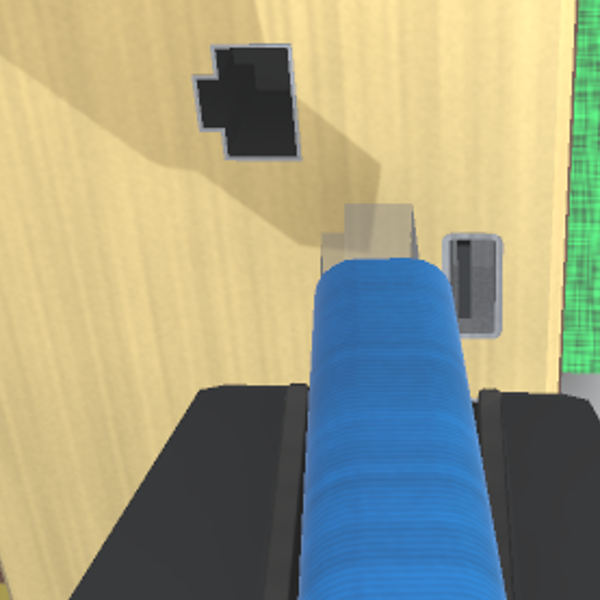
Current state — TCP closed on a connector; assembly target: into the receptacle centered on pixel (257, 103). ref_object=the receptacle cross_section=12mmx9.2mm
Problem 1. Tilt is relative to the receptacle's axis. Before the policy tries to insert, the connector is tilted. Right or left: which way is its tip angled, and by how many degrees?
Left, 4.9 degrees

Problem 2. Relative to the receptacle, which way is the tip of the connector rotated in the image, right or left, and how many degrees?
Left, 4.9 degrees

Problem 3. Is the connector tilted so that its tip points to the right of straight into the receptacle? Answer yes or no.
no

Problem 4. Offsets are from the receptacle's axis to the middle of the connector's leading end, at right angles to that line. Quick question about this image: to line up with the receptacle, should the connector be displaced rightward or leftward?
It should be displaced leftward.

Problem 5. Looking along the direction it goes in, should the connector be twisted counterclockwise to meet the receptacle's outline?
Yes.

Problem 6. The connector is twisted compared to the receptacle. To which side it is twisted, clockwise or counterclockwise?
Clockwise

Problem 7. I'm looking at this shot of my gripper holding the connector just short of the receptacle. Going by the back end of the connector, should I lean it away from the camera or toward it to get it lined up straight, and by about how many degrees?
Away from the camera, 7.5°

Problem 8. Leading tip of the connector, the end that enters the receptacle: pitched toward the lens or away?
Away

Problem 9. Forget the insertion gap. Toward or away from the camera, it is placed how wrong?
Too far away from the camera
